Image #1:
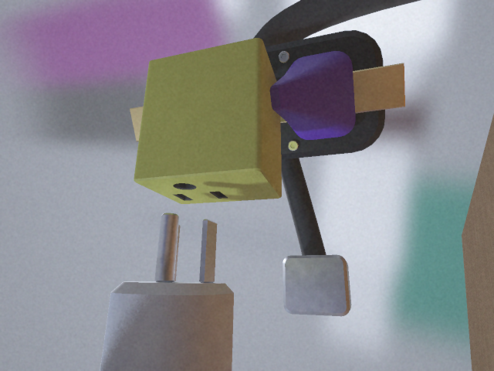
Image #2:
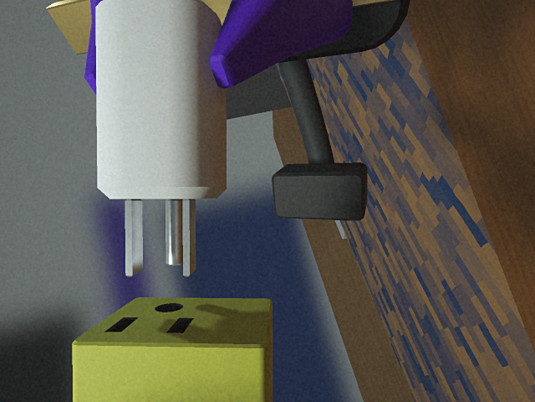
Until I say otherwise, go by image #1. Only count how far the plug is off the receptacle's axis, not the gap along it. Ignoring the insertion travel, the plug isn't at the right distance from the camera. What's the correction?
Move it farther from the camera.
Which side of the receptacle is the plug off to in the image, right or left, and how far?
Left, 3 mm
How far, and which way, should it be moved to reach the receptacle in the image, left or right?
3 mm right
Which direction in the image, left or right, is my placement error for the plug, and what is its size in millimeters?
Left, 3 mm
